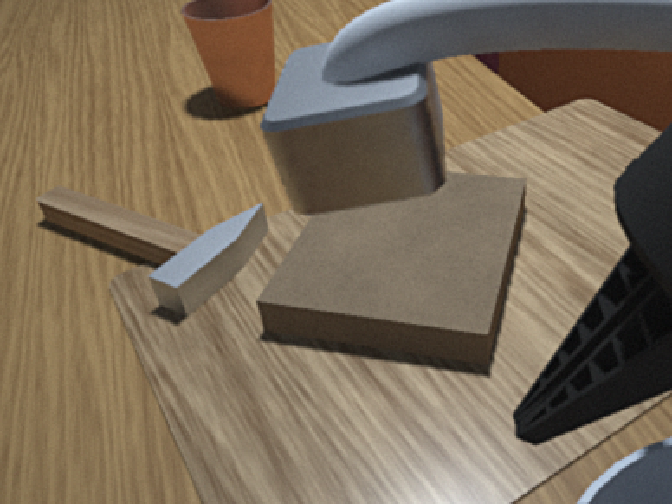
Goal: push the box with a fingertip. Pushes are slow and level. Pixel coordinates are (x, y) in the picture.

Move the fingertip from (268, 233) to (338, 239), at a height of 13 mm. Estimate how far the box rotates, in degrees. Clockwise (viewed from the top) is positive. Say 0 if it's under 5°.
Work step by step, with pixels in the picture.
In the picture, it goes mostly right.
The center of mass is at (406, 248).
The push's line passes through the center of mass.
Pushing right, through the center of mass, slides it with almost no turn.
Answer: 0
